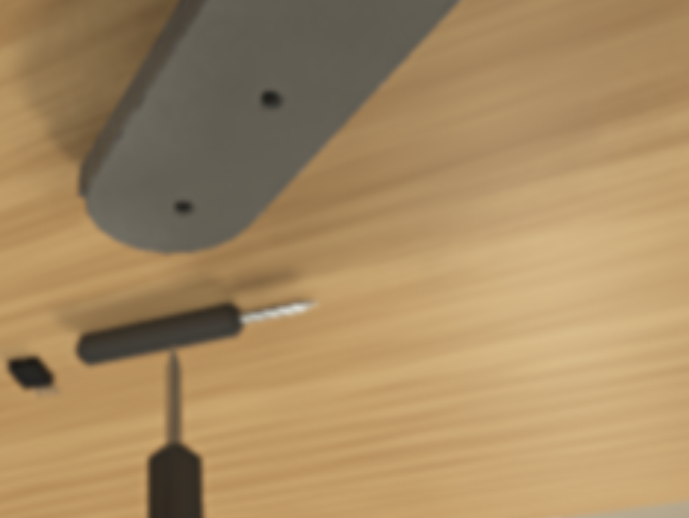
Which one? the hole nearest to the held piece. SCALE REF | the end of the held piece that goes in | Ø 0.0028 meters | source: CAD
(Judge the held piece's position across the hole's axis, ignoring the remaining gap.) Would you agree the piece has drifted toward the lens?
Yes
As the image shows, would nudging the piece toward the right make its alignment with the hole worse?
No
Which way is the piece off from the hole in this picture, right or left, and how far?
Left, 2 mm
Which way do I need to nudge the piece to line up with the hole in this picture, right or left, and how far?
Right, 2 mm
